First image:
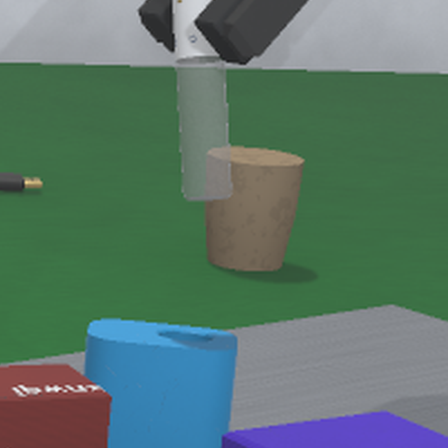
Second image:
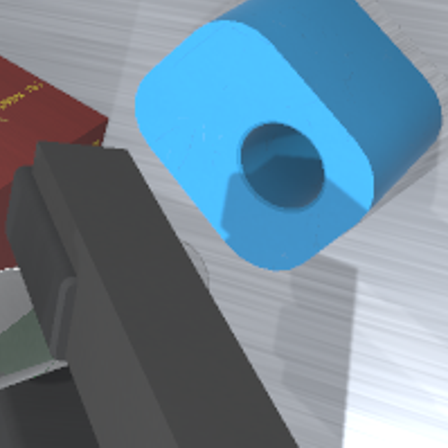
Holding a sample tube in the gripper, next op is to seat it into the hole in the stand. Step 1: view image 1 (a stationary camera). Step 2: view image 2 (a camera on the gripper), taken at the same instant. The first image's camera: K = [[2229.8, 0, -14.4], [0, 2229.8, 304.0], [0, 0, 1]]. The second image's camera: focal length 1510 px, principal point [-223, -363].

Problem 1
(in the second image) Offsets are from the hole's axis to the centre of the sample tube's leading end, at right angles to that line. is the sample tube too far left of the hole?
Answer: yes
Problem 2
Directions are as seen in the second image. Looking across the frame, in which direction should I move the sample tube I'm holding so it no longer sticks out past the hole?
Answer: To the right.
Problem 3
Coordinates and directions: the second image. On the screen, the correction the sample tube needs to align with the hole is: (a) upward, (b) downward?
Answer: (a) upward
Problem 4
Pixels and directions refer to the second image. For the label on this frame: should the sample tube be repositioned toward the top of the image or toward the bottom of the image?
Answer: Top
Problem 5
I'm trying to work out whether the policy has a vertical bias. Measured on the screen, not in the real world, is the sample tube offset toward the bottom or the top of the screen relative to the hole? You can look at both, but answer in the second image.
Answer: Bottom
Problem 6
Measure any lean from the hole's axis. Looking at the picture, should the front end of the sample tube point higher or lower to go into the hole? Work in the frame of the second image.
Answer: higher
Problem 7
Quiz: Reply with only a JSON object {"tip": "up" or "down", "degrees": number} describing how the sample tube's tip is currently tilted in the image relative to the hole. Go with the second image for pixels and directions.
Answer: {"tip": "down", "degrees": 15}
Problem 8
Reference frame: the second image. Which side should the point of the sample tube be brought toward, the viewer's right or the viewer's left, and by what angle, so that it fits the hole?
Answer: The viewer's right, 2°
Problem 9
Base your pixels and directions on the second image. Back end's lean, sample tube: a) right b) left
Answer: a
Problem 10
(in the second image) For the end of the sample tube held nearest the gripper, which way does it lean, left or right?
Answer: right
